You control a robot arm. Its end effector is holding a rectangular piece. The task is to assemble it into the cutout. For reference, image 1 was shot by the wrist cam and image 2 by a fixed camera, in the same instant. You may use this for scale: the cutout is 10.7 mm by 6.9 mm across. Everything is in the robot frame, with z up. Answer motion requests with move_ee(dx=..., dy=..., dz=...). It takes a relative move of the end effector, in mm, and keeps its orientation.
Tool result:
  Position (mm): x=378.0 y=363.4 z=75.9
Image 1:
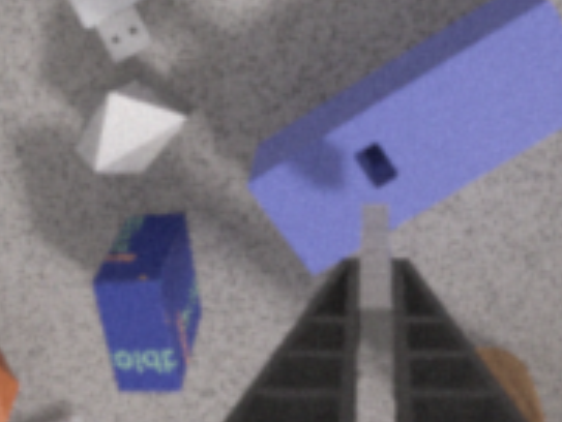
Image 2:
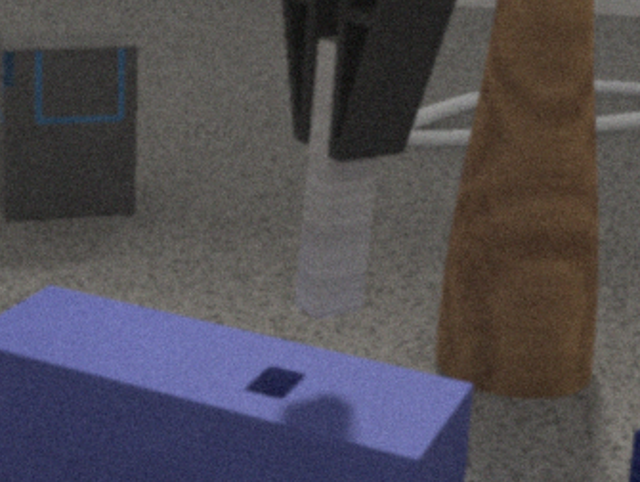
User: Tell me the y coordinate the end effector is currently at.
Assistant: 363.4 mm
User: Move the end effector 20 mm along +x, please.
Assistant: move_ee(dx=20.0, dy=0.0, dz=0.0)
